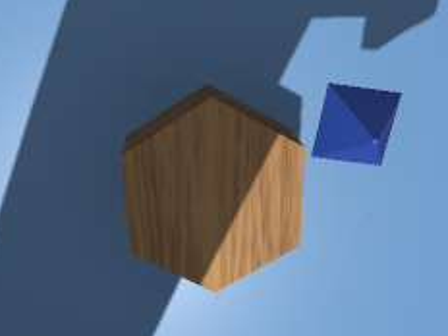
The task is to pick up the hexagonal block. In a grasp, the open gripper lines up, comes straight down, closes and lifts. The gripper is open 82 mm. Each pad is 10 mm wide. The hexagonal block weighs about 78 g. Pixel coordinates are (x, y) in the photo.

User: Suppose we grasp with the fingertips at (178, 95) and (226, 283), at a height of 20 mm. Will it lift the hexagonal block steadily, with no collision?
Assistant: Yes
